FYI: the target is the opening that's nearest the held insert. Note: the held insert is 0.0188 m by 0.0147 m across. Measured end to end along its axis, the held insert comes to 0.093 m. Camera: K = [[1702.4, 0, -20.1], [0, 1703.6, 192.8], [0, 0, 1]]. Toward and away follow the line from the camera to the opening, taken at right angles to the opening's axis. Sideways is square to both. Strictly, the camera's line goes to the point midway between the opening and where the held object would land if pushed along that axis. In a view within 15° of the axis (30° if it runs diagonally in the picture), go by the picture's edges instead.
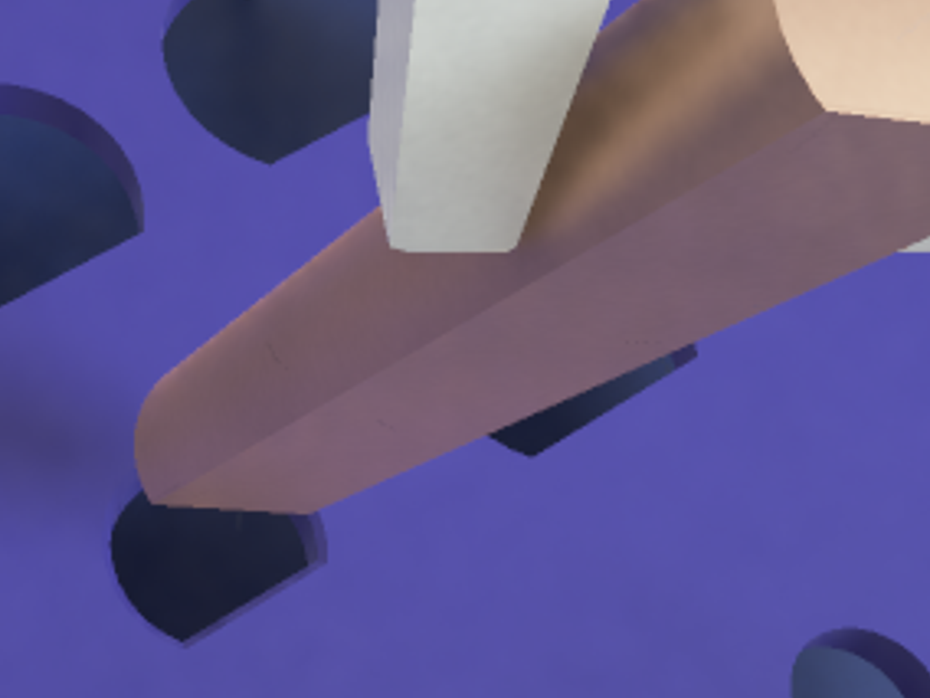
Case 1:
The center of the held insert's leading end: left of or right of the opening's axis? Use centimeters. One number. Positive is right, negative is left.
-0.14
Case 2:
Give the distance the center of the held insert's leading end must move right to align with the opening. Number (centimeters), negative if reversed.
0.14
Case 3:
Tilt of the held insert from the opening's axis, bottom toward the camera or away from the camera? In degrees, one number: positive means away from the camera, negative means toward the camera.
5
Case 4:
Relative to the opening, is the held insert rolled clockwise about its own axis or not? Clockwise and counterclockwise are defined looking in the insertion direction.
Yes
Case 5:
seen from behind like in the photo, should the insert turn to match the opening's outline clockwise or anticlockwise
anticlockwise
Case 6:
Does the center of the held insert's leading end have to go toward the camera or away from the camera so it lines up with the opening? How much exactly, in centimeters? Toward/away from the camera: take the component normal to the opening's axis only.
Toward, 0.17 cm
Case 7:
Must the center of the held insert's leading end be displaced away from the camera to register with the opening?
No
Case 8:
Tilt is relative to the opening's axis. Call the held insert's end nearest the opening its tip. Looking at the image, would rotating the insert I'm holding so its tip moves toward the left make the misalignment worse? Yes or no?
Yes
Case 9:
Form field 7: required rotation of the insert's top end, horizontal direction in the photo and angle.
Left, 15°
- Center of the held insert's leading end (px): (229, 452)
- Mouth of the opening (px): (214, 543)
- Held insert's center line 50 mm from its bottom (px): (489, 298)
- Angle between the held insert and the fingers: 24°
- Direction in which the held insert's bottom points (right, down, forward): [-0.22, 0.35, 0.91]
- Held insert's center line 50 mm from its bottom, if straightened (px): (319, 170)
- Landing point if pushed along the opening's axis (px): (206, 524)
